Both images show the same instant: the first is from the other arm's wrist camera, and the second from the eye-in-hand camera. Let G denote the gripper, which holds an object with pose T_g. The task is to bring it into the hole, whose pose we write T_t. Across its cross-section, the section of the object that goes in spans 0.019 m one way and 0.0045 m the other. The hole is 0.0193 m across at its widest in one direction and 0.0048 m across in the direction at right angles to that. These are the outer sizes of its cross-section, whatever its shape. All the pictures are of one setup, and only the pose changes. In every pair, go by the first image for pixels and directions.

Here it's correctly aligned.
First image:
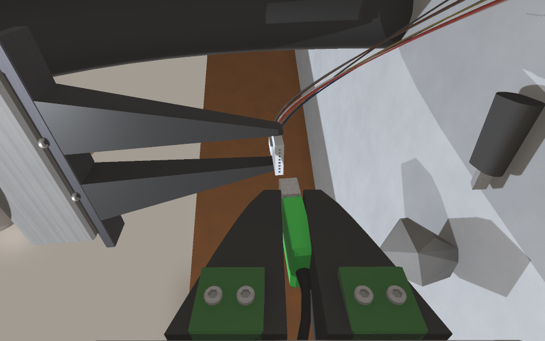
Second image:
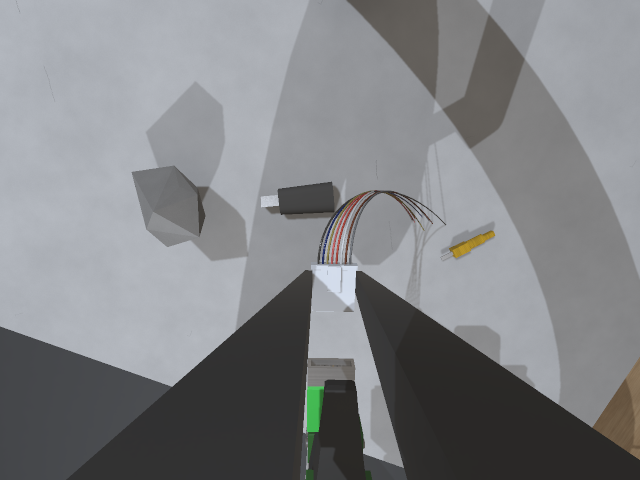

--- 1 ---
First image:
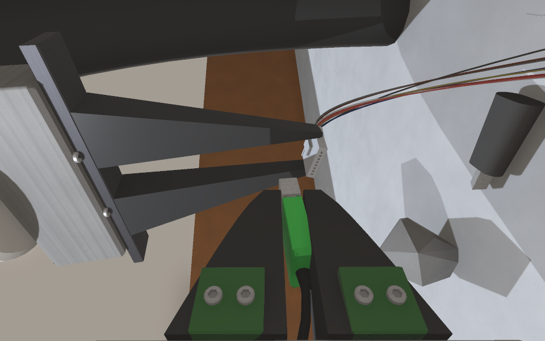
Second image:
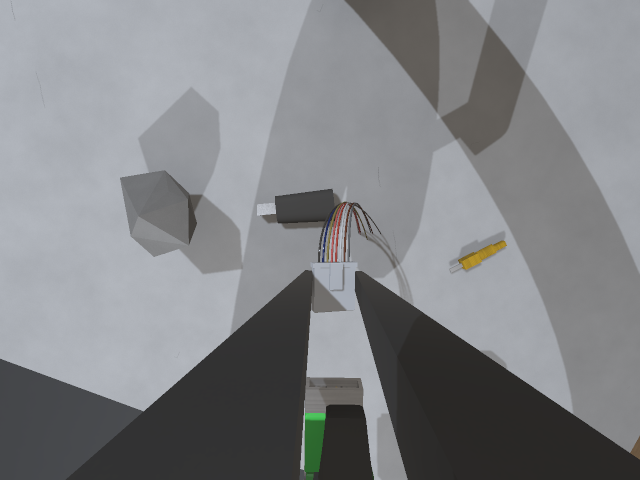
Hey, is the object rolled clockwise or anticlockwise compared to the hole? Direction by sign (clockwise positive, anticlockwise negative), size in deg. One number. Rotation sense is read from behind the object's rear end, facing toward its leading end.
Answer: -16

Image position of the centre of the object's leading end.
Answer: (316, 163)

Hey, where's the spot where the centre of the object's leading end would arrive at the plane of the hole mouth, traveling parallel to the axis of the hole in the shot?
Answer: (328, 194)

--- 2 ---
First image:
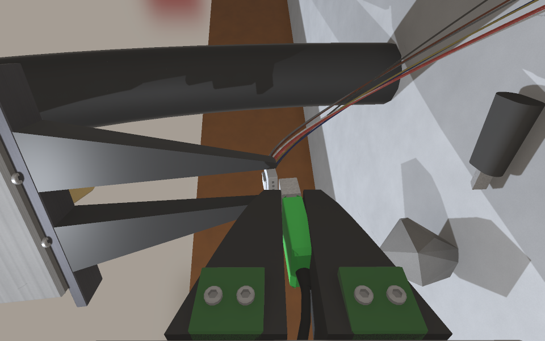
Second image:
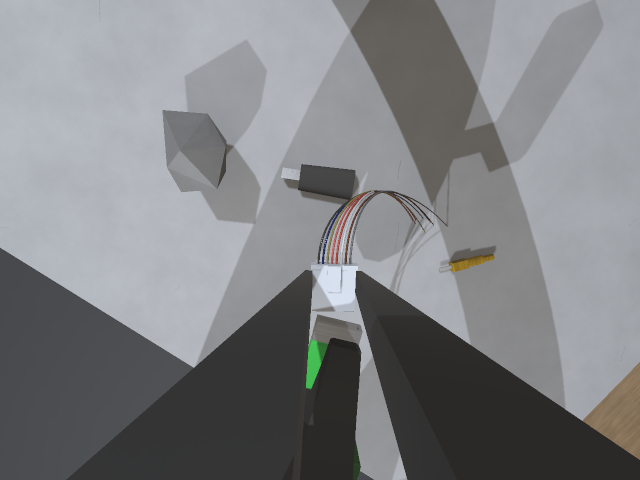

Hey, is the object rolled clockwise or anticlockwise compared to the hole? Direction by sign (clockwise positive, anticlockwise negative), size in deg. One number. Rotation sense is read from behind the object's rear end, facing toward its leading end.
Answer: 0

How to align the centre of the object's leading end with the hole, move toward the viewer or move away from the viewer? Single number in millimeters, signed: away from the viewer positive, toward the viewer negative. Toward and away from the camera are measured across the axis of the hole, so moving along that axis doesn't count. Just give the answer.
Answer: -5.0

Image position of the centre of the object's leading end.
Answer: (273, 195)

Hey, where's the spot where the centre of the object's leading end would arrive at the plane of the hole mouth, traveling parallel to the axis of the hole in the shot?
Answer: (275, 207)

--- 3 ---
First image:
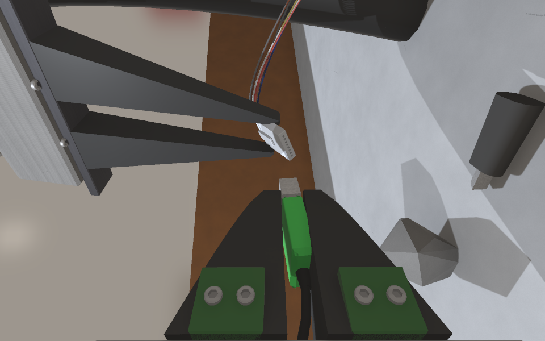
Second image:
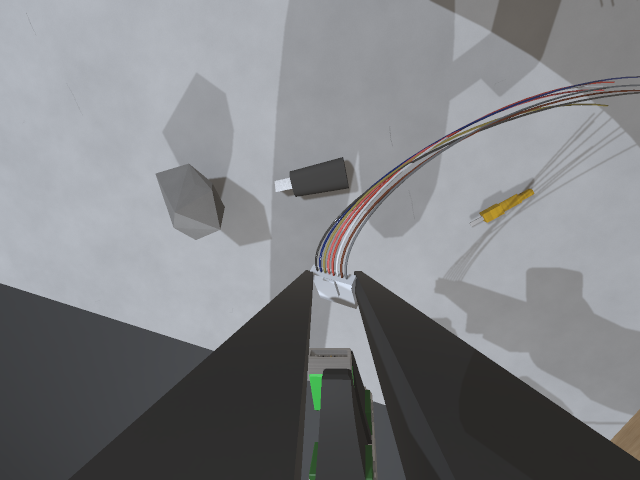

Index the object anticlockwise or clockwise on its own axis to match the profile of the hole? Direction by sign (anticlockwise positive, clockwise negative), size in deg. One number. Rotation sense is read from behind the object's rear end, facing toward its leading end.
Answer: 23

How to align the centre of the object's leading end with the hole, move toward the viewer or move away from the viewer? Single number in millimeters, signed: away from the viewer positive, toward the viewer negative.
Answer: 6.9

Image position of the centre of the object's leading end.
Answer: (287, 146)

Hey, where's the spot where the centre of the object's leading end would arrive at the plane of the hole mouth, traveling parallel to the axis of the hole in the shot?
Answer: (297, 183)
